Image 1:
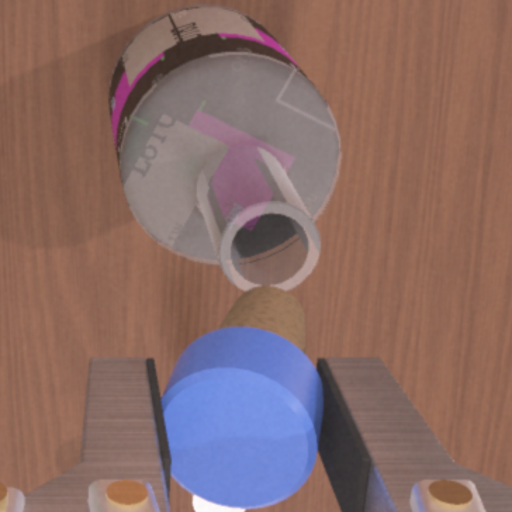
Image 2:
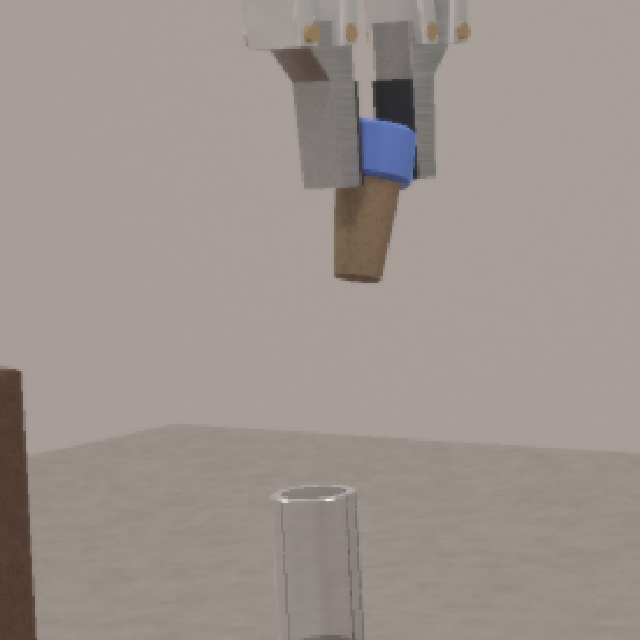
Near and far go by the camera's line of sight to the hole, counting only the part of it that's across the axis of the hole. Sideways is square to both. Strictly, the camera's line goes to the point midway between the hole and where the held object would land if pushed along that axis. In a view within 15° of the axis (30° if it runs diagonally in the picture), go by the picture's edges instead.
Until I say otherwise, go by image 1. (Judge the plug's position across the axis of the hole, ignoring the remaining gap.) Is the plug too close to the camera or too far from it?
Too close

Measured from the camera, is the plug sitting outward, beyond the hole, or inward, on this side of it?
Inward

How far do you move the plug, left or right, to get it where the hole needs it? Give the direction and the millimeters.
5 mm right

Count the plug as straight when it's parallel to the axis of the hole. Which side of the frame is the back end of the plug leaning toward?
Left

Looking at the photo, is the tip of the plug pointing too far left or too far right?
It's pointing too far right.
